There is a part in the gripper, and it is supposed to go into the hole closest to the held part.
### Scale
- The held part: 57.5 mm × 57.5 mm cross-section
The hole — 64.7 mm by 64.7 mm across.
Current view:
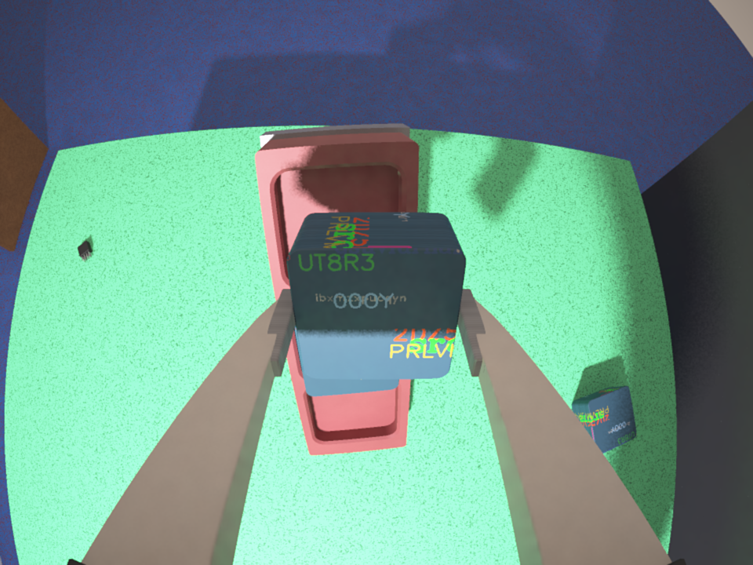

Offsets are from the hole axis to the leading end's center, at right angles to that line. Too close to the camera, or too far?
Too far.
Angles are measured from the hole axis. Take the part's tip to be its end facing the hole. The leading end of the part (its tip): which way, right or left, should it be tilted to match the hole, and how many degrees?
Left, 7.4°
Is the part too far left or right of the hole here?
right
